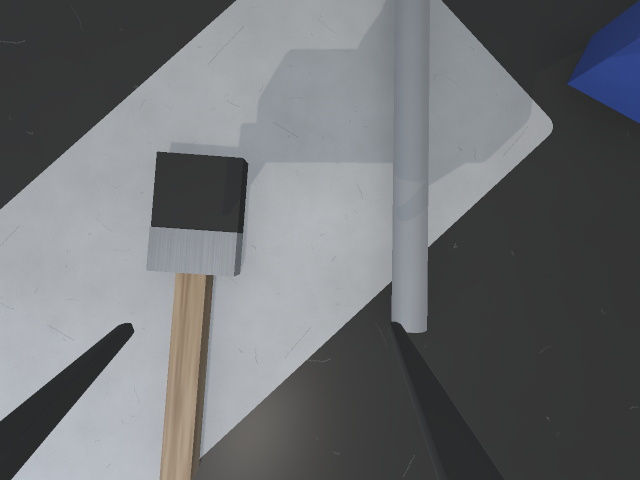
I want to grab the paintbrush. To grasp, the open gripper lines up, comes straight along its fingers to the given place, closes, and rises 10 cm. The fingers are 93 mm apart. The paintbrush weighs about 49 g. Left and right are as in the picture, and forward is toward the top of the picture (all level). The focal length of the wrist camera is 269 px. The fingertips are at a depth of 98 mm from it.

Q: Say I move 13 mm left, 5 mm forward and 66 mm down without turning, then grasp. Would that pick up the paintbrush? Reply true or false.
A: false

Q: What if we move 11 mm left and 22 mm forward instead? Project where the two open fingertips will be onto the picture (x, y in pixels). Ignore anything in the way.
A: [103, 267] and [358, 266]

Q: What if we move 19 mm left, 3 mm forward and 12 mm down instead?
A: [104, 311] and [334, 310]
